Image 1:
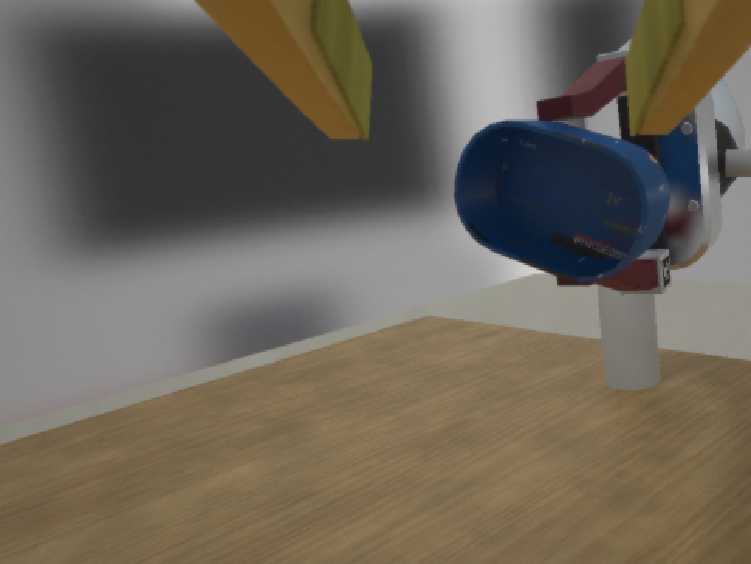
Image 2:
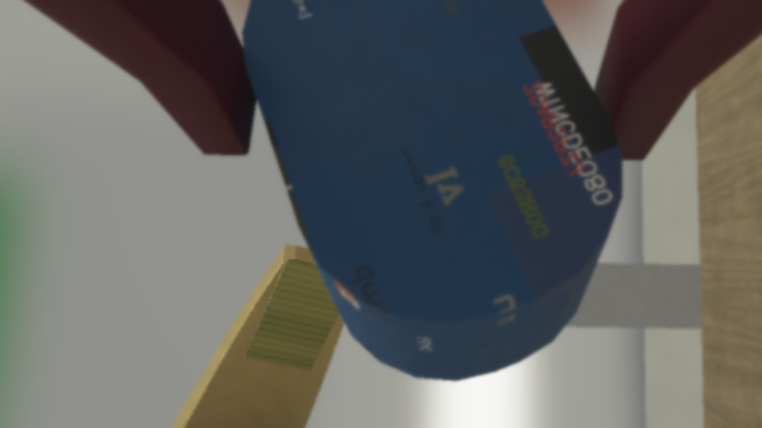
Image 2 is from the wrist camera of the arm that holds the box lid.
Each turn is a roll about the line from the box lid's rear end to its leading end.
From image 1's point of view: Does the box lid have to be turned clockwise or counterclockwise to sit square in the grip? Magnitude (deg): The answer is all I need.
Counterclockwise, 23°
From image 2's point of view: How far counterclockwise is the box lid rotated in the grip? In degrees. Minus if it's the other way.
23
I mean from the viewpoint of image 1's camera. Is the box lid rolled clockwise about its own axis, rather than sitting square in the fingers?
Yes
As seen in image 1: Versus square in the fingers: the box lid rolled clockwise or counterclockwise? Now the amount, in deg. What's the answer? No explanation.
Clockwise, 23°
